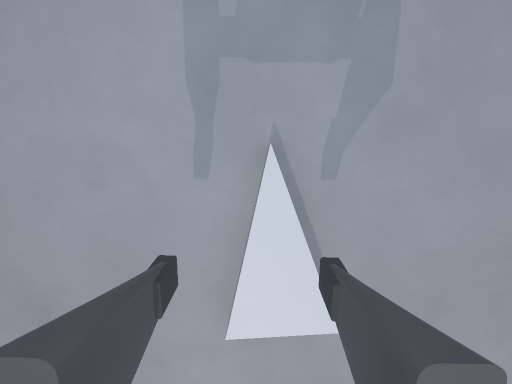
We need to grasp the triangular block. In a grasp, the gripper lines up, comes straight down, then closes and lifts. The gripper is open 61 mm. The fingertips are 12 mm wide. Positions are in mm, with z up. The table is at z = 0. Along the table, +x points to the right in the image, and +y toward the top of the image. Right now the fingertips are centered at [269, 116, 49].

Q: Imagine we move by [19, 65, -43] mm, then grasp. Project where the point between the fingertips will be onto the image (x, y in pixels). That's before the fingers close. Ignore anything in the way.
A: [286, 120]

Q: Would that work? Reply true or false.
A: false
